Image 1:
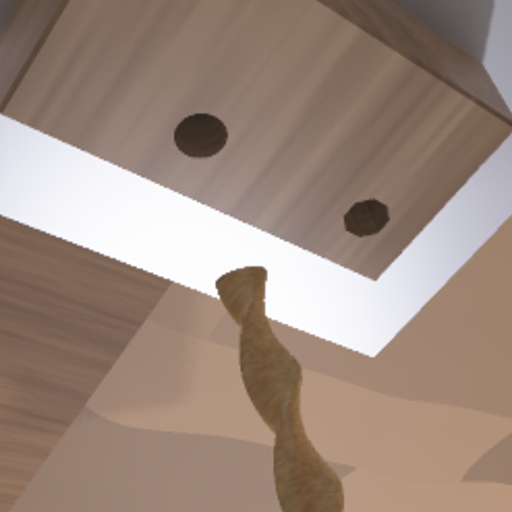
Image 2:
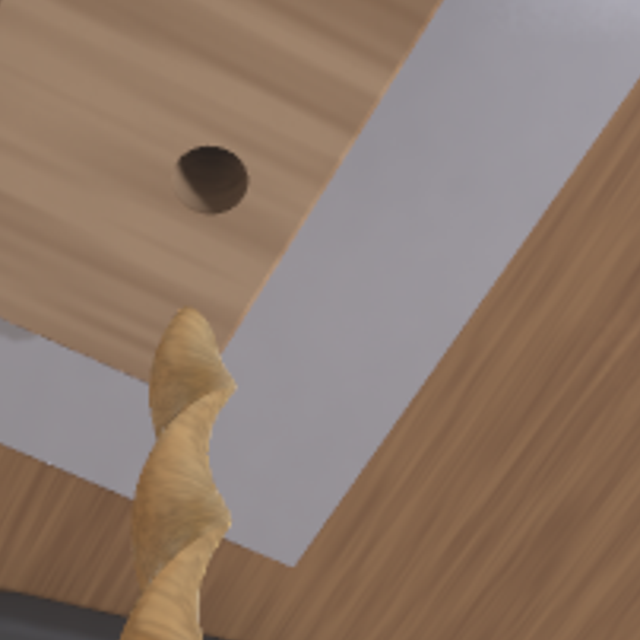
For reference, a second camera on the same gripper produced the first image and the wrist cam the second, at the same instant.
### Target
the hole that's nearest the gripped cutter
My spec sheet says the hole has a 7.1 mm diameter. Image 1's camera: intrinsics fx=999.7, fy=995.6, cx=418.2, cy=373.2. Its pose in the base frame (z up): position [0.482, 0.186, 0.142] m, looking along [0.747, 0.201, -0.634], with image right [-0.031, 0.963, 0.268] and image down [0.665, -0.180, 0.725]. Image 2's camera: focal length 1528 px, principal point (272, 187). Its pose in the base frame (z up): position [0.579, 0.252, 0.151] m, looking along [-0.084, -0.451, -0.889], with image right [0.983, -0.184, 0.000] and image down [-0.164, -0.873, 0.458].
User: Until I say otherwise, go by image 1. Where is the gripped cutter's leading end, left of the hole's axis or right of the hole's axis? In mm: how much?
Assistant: right, 0.9 mm

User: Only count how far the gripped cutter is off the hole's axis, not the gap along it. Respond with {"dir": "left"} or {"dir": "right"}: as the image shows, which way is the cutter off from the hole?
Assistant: {"dir": "right"}

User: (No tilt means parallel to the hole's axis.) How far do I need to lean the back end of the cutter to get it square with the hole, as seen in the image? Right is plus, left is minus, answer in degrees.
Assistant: -3°

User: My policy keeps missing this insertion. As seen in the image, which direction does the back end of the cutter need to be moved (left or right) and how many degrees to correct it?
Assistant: Left, 3 degrees

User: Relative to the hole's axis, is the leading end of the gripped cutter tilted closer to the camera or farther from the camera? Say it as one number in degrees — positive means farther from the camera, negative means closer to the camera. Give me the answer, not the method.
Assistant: -1

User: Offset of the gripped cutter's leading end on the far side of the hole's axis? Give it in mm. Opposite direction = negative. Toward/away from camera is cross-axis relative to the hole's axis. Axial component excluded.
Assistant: 0.3
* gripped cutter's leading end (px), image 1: (240, 276)
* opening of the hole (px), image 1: (201, 136)
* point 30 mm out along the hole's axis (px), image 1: (234, 284)
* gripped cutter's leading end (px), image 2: (196, 341)
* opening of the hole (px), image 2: (209, 180)
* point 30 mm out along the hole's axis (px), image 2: (195, 362)
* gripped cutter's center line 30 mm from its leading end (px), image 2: (174, 600)
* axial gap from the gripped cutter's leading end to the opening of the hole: 28.5 mm
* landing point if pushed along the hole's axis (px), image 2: (210, 171)
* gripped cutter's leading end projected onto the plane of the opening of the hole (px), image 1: (207, 136)
